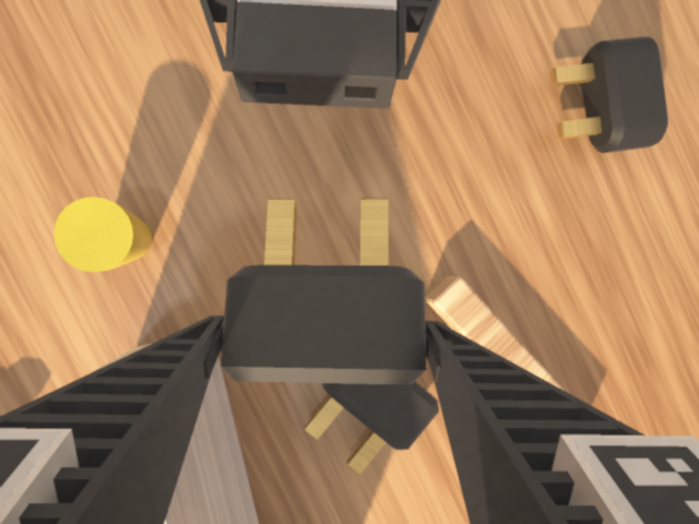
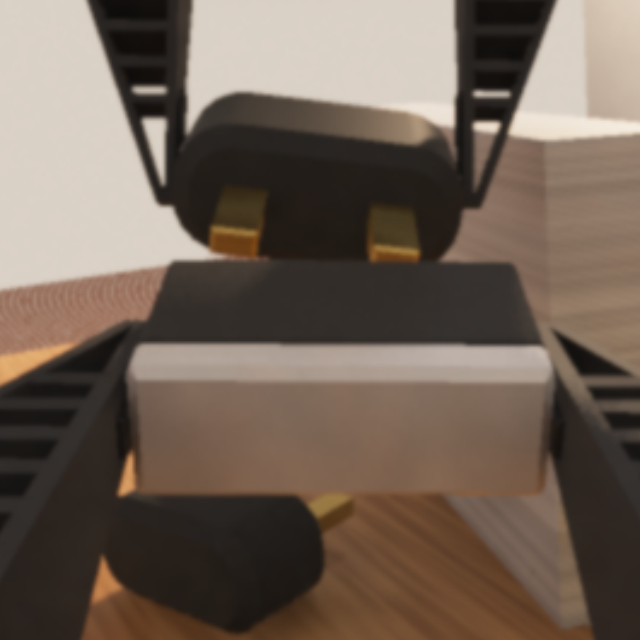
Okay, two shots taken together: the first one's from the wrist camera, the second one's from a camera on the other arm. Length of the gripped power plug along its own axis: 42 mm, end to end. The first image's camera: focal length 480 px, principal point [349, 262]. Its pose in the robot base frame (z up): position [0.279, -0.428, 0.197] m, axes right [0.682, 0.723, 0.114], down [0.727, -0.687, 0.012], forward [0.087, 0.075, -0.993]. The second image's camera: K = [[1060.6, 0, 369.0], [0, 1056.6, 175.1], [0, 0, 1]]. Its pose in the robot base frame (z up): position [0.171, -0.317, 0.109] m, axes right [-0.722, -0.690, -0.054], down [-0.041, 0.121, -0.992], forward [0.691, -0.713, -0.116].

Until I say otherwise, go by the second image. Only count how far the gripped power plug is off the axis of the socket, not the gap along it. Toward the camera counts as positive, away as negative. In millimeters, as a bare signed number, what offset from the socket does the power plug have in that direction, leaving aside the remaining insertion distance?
-4.2

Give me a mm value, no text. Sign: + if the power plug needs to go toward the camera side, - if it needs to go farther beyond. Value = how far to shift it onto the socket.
4.2

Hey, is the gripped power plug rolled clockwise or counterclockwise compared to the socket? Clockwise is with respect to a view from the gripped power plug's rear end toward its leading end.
counterclockwise

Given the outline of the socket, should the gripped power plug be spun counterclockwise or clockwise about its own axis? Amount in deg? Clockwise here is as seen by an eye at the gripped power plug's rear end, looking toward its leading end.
clockwise, 7°

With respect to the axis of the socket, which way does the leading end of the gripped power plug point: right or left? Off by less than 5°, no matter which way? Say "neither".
neither

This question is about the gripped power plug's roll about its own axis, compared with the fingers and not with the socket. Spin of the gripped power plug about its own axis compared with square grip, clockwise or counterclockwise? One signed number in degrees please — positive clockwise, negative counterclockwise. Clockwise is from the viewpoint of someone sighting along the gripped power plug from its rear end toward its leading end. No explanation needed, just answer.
-7

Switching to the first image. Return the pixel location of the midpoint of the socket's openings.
[315, 91]

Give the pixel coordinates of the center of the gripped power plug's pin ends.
[328, 200]

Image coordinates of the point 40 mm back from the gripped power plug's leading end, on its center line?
[323, 372]

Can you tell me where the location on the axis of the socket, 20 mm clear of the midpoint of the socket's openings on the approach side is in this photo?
[312, 168]

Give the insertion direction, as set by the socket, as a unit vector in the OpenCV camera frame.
[0.02, -0.98, 0.21]

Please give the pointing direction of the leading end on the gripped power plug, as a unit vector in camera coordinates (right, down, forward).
[0.02, -0.98, 0.21]

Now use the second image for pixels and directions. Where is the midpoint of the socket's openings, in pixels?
[342, 314]

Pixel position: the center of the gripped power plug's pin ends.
[314, 253]

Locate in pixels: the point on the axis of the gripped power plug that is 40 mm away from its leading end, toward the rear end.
[321, 160]

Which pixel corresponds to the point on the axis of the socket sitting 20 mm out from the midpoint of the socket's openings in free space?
[343, 244]

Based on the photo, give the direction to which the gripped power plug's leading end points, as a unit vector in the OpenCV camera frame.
[0.02, 0.33, -0.94]

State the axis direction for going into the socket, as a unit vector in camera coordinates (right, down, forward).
[0.02, 0.33, -0.94]

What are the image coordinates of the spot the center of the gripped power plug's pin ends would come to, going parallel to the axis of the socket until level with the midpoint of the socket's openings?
[307, 346]

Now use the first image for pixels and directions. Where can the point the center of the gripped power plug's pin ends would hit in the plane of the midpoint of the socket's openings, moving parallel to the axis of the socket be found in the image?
[331, 101]
